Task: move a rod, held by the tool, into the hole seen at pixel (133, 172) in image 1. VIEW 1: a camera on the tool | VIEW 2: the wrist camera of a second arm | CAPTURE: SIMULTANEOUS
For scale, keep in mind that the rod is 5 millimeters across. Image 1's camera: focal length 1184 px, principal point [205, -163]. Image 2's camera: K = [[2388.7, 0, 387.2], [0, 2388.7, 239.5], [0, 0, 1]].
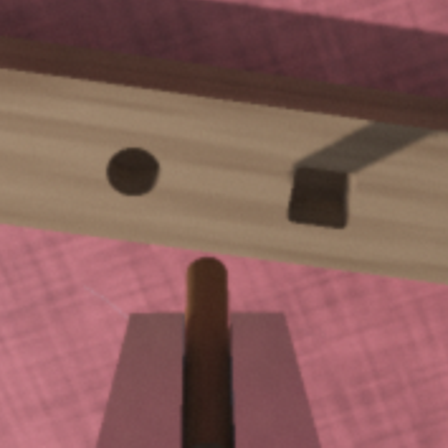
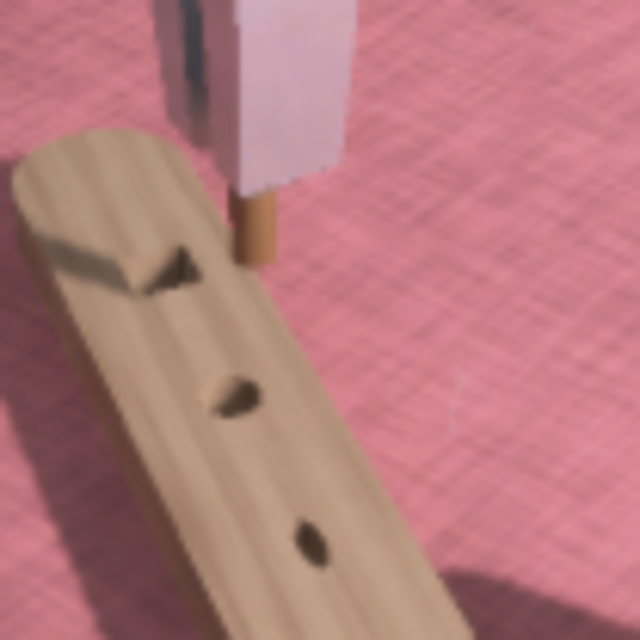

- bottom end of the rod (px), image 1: [206, 274]
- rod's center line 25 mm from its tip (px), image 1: [207, 427]
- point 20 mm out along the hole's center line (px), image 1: [123, 267]
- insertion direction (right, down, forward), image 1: [0.00, -0.25, 0.97]
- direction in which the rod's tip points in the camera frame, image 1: [0.00, -0.25, 0.97]
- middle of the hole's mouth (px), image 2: [230, 396]
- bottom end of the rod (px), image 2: [253, 255]
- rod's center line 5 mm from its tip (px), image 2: [252, 217]
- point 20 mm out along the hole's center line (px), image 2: [225, 244]
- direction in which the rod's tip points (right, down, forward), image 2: [-0.01, 0.81, 0.59]
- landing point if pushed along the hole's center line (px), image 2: [255, 326]
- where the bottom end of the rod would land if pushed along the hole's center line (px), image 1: [206, 228]
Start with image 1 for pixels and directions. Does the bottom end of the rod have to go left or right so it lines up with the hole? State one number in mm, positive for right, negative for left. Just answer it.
-10
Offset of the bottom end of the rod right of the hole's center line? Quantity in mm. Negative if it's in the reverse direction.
10
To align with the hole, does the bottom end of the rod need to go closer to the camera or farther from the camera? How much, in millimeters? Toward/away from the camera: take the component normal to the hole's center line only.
closer, 8 mm
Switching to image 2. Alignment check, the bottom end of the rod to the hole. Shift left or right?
left
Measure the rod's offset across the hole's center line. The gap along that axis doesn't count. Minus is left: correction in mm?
-3 mm
